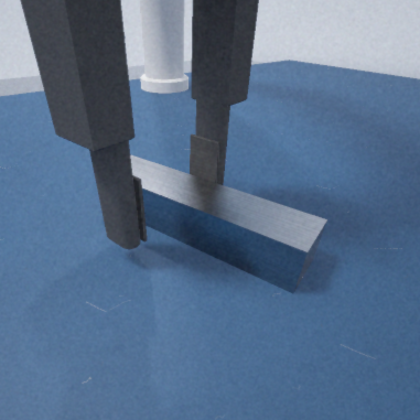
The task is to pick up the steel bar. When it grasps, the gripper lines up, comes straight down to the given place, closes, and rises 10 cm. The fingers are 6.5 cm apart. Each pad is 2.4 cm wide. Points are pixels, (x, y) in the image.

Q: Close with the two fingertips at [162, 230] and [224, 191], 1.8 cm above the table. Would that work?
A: Yes
